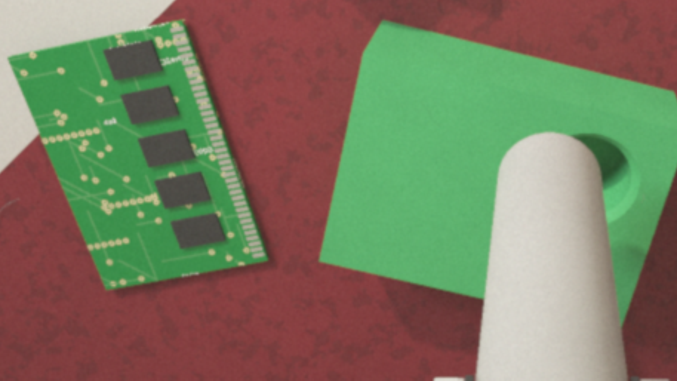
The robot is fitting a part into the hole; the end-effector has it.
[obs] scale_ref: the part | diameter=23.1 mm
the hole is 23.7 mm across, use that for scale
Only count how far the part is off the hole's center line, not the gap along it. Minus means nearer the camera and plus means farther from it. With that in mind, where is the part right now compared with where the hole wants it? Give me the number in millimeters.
-15.8 mm

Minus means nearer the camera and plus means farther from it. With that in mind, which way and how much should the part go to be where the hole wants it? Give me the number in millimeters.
+15.8 mm

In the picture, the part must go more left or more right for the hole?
More right

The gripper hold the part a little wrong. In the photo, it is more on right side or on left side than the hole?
Left side
